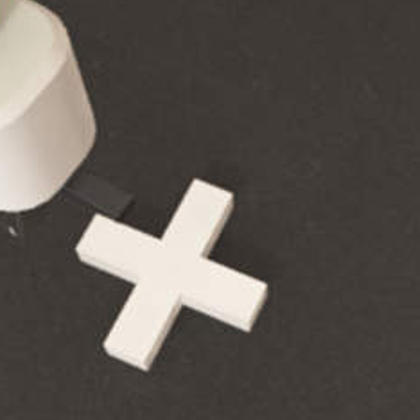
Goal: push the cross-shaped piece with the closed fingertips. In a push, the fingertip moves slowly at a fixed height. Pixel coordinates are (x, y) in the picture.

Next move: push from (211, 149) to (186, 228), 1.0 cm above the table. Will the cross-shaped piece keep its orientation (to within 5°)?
Yes
